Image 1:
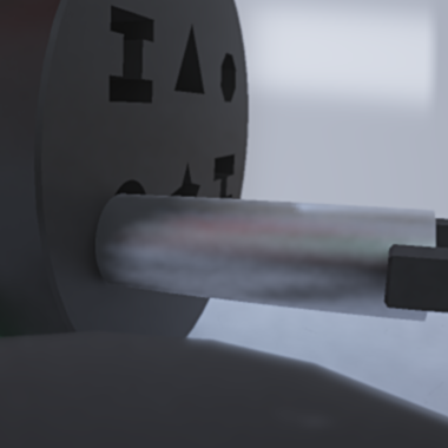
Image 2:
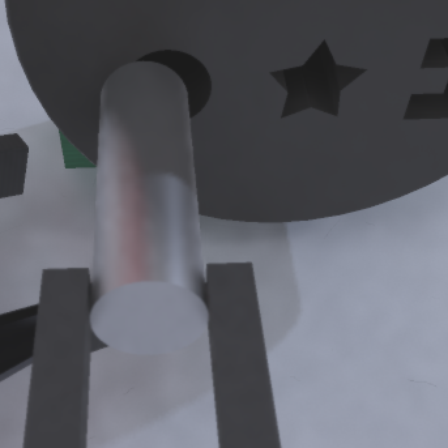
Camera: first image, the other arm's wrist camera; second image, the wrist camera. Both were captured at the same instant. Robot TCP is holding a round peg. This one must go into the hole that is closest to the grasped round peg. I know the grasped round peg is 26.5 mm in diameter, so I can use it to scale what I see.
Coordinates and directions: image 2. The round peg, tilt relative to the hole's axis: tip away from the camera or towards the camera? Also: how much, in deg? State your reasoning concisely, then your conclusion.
If it were straight, the round peg would be seen about 38° from end-on
It's seen about 34° from end-on
Its rear end leans 38 - 34 = 4° towards the camera, so its tip points away from the camera
So: away, 4°
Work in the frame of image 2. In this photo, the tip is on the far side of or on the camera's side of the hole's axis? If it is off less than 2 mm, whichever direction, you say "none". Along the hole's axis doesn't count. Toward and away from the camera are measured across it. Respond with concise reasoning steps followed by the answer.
Image 2: tip at (144, 100), hole at (166, 89)
Image 1: tip at (119, 239), hole at (128, 224)
Let g be the gap along the axis, d the offset away from image 2's camera, and s the offset to the right in image 2
s ≈ -7.0 mm
In image 2 it looks 2.9 mm out along the axis: 0.6 g + 0.8 d + 0.02 s = 2.9
In image 1 it looks -1.8 mm out along the axis: 0.89 g + 0.12 d + 0.44 s = -1.8
Solving: g = 1.0 mm, d = 3.0 mm
So: far side
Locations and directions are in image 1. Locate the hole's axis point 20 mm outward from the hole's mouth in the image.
(189, 234)
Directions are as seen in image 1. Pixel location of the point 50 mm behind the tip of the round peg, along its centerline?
(291, 254)
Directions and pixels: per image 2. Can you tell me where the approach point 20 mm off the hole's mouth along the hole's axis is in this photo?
(169, 133)
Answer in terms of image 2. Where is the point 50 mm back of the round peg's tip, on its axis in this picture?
(146, 212)
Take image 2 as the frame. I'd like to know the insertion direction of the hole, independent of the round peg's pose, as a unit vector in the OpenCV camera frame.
[-0.04, -0.81, 0.59]
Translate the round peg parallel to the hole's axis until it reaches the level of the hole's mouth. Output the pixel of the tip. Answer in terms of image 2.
(144, 98)
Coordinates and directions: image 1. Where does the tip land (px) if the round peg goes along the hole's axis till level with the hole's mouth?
(116, 239)
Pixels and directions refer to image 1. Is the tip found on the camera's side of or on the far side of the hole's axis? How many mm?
camera's side, 5.9 mm
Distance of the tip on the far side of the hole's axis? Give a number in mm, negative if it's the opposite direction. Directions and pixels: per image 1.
-5.9
